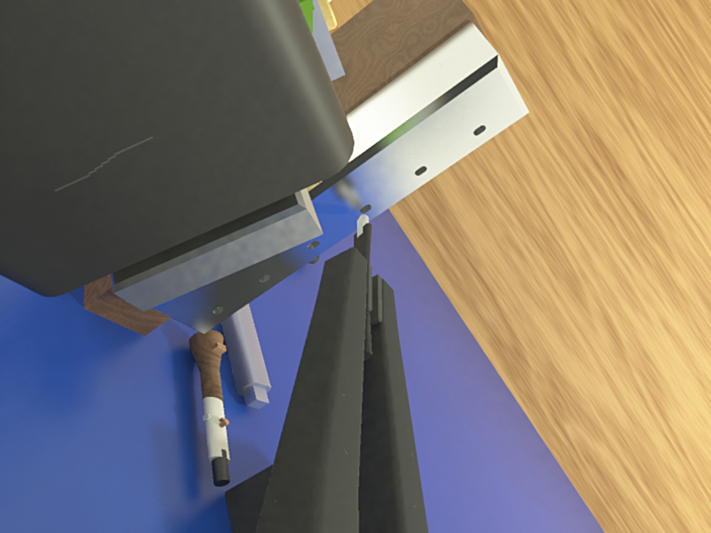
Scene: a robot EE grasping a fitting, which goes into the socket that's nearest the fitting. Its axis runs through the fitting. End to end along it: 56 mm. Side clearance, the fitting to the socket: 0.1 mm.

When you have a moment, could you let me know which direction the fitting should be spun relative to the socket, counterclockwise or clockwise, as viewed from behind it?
Clockwise

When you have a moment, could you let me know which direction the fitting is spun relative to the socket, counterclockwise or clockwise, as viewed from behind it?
Counterclockwise

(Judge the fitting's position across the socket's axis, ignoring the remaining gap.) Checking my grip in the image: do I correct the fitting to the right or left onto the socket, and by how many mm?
Right, 1.7 mm

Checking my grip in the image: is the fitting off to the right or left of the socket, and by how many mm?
Left, 1.7 mm

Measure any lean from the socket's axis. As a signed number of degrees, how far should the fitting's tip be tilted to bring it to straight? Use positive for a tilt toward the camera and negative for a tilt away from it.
+11°

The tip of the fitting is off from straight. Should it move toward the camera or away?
toward

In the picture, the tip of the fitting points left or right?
right

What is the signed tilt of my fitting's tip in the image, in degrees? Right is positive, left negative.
13°

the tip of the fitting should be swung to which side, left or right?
left

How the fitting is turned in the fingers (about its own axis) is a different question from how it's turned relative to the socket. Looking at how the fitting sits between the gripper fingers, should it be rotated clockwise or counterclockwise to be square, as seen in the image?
Clockwise
